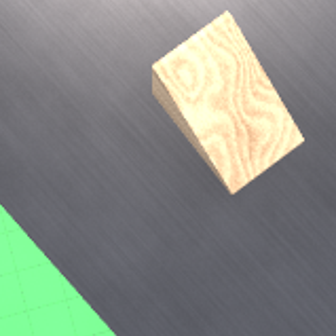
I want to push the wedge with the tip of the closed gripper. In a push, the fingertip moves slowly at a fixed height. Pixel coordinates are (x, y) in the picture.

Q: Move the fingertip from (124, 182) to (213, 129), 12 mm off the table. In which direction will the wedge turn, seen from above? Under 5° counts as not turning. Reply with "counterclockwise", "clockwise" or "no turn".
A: counterclockwise
